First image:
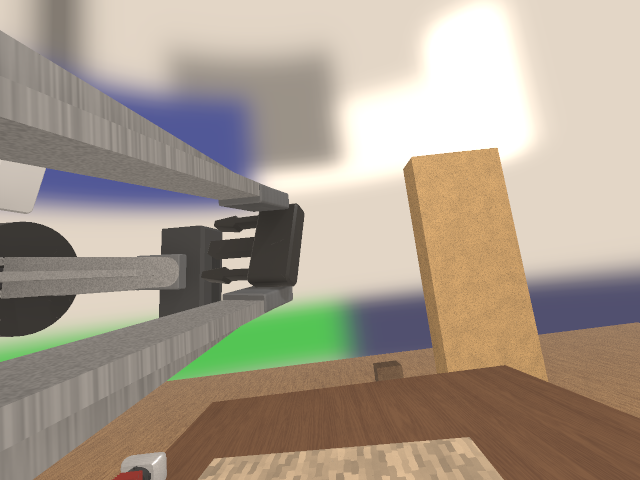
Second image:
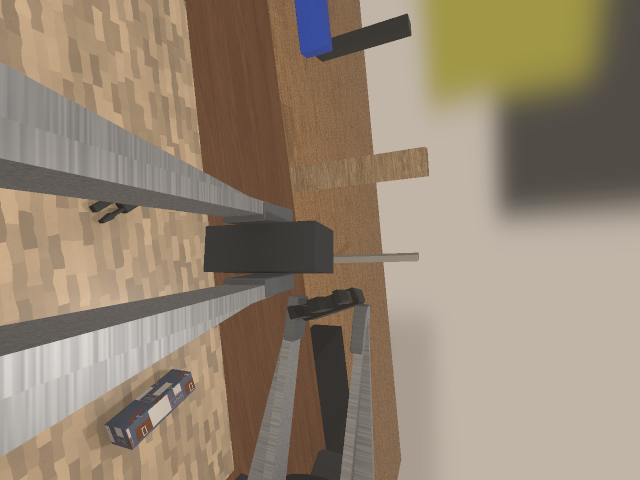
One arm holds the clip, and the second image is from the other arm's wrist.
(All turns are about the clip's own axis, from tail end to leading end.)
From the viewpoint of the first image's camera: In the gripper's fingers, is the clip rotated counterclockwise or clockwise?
clockwise

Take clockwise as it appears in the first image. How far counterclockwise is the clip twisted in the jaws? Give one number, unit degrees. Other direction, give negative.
-25

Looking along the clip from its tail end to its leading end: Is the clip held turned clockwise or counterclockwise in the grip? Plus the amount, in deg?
clockwise, 25°

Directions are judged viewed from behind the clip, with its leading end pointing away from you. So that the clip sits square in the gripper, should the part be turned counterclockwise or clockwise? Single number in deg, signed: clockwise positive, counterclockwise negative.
-25
